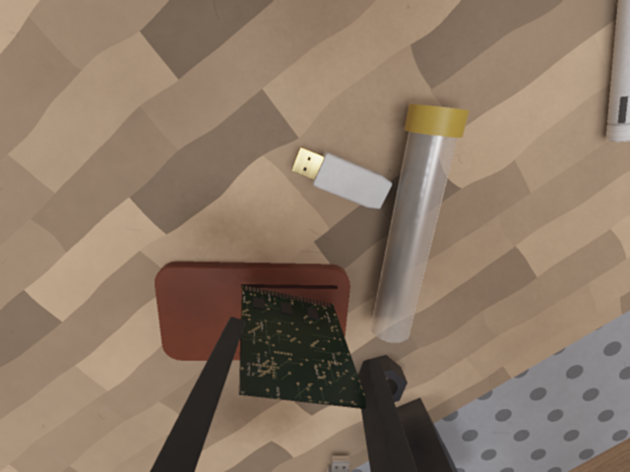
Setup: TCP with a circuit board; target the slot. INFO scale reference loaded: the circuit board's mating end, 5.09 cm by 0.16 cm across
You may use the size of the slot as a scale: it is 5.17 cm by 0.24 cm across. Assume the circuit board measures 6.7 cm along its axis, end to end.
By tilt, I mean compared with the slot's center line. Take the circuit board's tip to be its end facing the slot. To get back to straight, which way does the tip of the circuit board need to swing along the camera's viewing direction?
Away from the camera

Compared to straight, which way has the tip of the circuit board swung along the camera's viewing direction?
Toward the camera

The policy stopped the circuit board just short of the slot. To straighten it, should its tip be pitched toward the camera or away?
Its tip should be pitched away from the camera.

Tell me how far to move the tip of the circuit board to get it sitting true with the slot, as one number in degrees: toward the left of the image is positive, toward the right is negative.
-6°

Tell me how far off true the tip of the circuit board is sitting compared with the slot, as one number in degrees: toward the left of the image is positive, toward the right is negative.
6°

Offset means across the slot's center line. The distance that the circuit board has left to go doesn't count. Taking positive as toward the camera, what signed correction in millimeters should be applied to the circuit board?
+3.7 mm

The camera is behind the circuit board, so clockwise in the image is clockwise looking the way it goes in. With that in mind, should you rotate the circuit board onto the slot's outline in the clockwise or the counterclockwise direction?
Rotate it in the counterclockwise direction.

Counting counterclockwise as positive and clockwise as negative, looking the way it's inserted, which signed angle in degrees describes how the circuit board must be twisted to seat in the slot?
17°
